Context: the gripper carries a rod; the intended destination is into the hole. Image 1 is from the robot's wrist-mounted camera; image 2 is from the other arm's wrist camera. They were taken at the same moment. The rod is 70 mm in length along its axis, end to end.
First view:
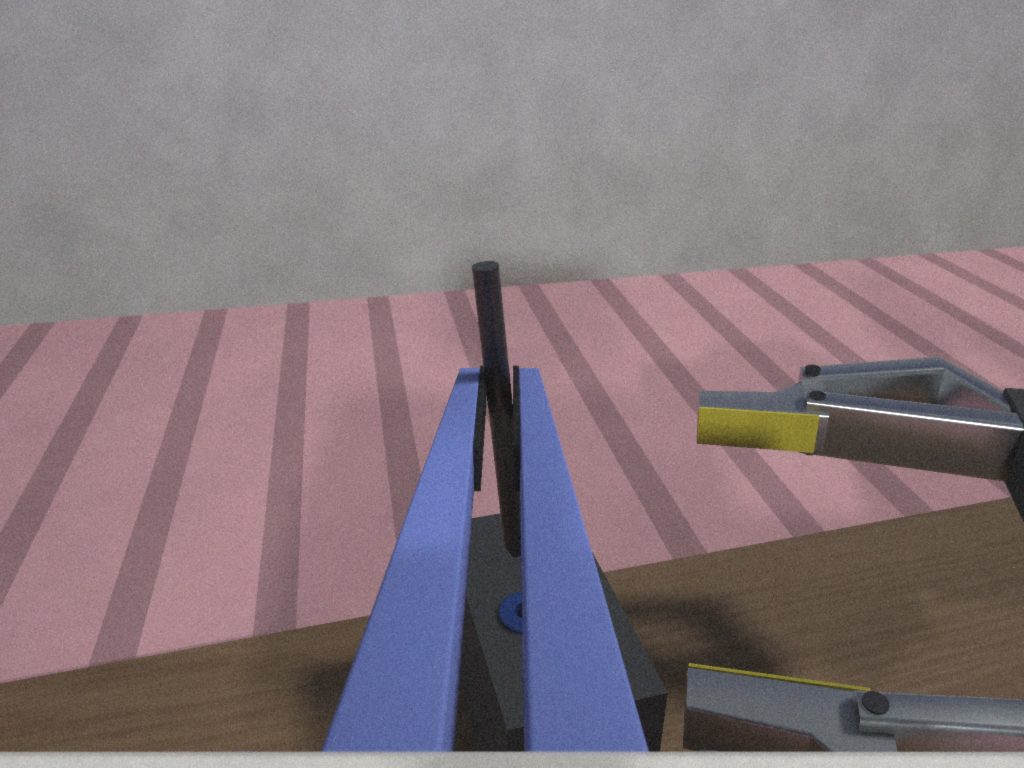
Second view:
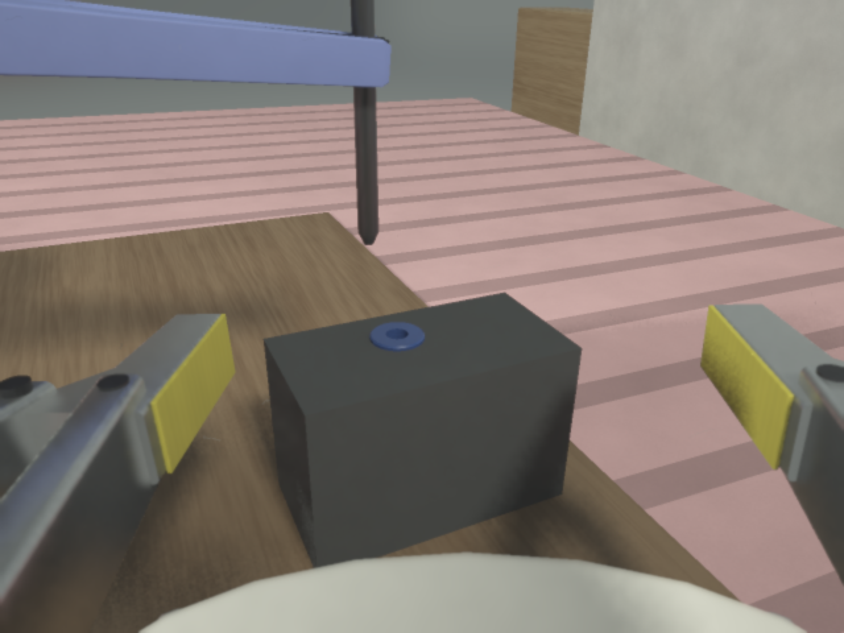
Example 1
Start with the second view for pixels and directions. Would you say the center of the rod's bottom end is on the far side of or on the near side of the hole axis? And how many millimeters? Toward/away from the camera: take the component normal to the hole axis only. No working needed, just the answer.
Far side, 1.8 mm
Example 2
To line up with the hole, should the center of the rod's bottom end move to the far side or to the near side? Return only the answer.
Near side
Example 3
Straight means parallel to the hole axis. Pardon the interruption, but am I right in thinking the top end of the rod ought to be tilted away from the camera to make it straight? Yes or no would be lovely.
No
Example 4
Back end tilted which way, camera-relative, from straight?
Away from the camera.
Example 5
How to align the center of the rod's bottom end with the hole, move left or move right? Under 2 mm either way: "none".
Right
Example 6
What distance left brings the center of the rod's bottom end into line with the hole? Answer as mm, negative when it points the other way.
-6.8
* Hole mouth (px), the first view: [526, 610]
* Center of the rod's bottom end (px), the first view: [516, 554]
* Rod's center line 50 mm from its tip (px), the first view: [495, 360]
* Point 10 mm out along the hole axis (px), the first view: [526, 580]
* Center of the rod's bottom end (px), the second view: [368, 244]
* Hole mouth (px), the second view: [397, 333]
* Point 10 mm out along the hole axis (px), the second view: [397, 298]
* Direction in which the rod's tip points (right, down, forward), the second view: [-0.01, 0.93, 0.37]
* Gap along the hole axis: 23.9 mm
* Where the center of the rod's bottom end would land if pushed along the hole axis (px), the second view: [370, 330]
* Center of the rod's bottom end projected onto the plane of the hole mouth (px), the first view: [516, 629]
